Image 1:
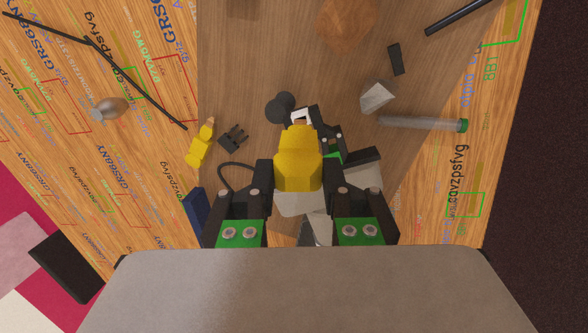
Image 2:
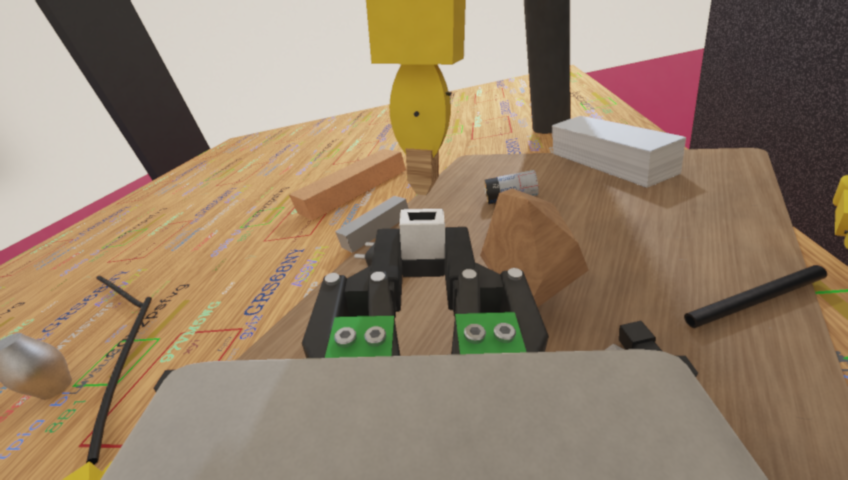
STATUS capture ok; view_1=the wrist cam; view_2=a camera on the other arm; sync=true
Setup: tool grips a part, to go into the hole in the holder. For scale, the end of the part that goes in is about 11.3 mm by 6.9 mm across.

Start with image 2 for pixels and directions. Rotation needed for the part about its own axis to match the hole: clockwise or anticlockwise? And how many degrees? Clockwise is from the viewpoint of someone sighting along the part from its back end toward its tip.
18 degrees anticlockwise
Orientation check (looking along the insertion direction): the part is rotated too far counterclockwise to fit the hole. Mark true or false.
False
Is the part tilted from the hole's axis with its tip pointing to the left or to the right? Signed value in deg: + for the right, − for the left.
0
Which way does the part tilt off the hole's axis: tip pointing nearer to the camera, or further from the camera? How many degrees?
0 degrees
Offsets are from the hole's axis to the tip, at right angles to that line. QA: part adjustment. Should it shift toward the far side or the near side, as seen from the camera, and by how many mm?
Near side, 2.6 mm
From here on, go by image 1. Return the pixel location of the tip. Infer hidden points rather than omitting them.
(300, 121)
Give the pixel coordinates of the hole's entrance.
(301, 120)
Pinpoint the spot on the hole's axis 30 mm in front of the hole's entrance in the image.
(300, 132)
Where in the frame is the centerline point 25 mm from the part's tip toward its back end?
(300, 130)
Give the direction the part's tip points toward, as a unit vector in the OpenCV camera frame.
[0.04, -0.48, 0.88]
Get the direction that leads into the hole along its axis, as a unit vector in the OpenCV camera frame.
[0.04, -0.48, 0.88]
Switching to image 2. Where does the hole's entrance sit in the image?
(422, 216)
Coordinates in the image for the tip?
(422, 193)
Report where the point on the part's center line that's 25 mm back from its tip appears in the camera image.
(420, 126)
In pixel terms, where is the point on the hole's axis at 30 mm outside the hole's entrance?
(420, 137)
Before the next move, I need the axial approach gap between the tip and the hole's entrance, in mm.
8.3
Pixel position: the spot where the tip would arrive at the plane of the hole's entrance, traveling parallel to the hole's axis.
(422, 212)
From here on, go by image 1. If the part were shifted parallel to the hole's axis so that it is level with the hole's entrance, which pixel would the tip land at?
(300, 118)
